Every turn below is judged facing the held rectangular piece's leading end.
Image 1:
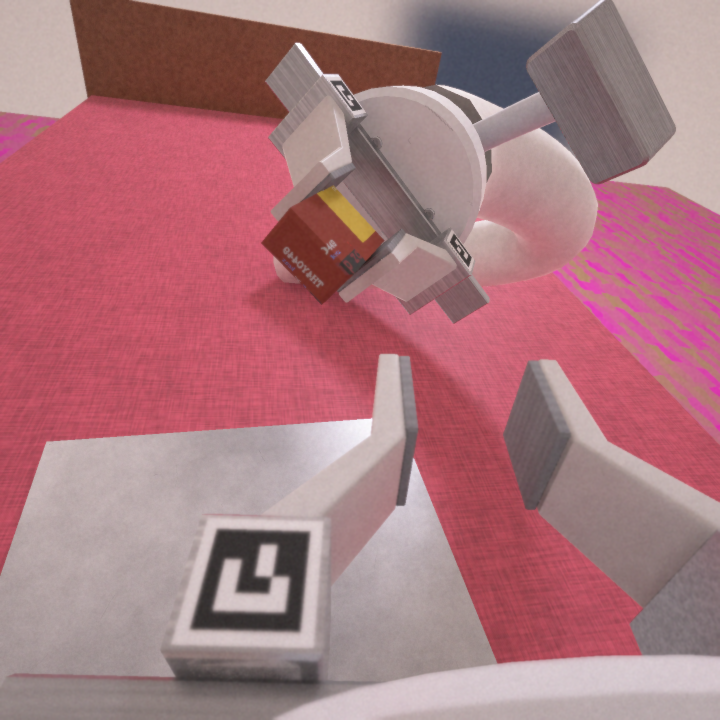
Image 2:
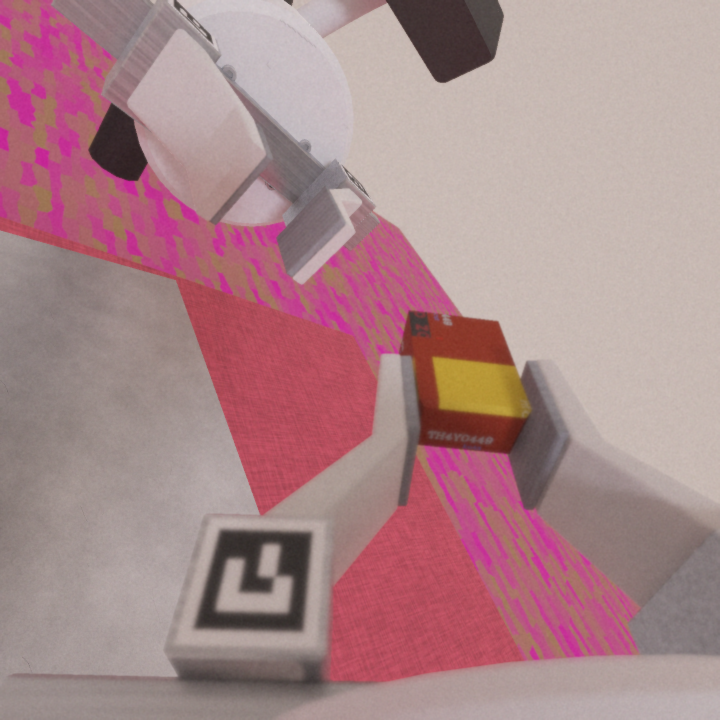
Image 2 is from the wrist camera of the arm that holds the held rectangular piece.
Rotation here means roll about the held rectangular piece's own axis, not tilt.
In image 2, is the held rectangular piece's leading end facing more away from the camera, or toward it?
away
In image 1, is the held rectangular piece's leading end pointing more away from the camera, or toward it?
toward
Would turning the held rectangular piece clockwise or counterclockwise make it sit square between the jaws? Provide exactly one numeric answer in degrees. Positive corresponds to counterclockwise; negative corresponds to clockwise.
-5
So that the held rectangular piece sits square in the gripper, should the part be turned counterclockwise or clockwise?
clockwise
